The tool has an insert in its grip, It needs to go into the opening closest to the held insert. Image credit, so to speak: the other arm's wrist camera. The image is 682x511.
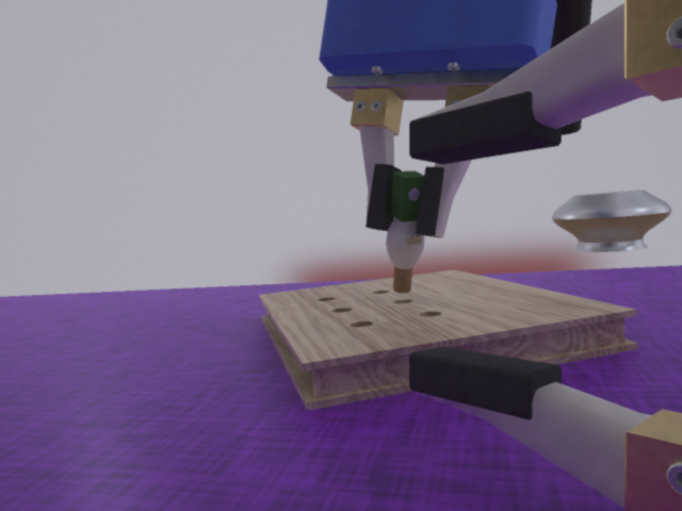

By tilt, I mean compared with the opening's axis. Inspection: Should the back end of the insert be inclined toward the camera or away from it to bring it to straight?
The back end should be inclined 16° away from the camera.

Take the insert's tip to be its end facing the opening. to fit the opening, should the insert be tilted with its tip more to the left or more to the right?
right

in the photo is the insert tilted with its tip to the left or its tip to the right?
left

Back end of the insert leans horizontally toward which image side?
Right
